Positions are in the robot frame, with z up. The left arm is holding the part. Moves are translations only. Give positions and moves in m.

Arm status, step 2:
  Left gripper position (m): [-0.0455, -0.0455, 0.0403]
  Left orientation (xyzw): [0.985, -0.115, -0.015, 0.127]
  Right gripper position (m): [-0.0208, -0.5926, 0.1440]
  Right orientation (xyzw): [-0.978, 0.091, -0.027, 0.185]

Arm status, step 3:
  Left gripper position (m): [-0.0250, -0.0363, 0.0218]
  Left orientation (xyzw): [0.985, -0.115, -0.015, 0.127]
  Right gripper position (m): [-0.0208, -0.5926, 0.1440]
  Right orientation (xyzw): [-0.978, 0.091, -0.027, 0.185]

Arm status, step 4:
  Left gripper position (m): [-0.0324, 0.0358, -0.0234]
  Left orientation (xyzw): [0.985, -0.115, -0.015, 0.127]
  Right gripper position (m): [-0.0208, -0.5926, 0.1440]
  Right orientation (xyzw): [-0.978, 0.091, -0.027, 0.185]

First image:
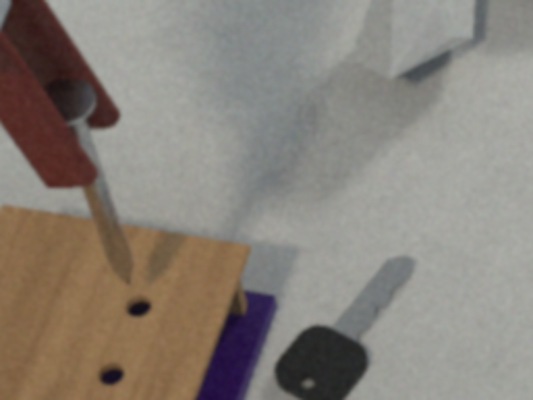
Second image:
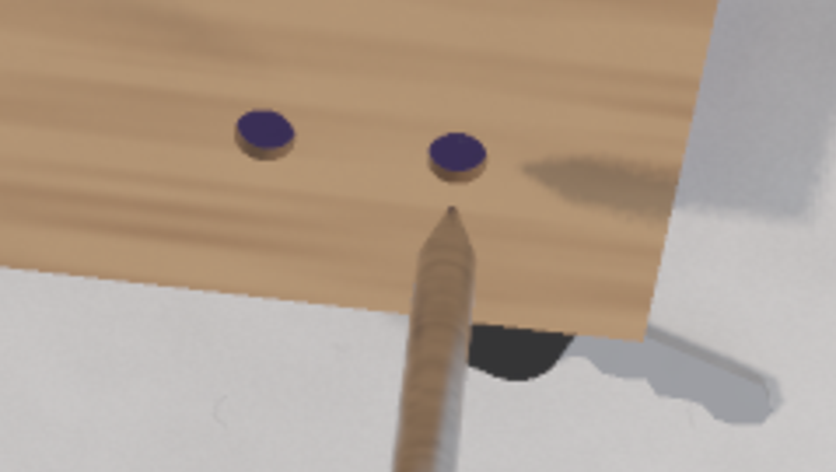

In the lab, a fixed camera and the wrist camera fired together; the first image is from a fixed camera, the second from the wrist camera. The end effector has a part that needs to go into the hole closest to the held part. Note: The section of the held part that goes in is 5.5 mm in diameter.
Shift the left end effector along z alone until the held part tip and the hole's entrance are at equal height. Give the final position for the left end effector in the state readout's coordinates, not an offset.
[-0.0324, 0.0358, -0.0327]

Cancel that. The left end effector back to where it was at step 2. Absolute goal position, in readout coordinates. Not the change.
[-0.0455, -0.0455, 0.0403]
